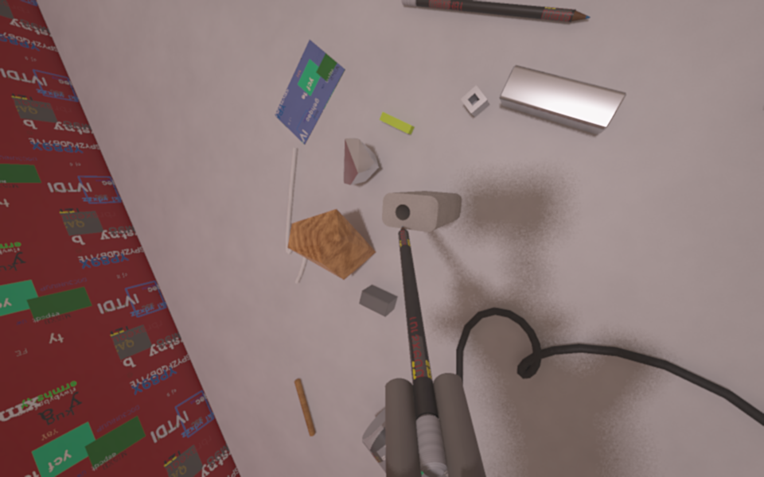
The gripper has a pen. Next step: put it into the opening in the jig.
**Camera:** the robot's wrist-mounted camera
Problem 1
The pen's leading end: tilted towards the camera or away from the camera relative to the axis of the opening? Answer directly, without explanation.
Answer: away
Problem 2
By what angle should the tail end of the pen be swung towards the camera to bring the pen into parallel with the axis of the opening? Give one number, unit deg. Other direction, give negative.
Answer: -20.5
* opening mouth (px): (402, 212)
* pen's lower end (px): (402, 226)
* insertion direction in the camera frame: [0.46, -0.16, 0.88]
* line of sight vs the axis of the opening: 23.6°
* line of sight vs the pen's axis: 28.3°
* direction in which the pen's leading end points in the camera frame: [0.00, -0.51, 0.86]
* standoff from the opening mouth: 2 mm
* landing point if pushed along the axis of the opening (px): (403, 226)
